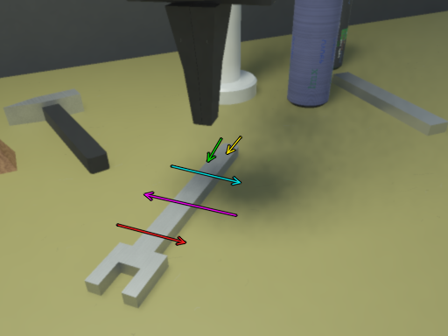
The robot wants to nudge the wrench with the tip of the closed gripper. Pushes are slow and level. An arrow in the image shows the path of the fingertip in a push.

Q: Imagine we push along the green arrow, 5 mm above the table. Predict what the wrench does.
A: It slides along with almost no turn.
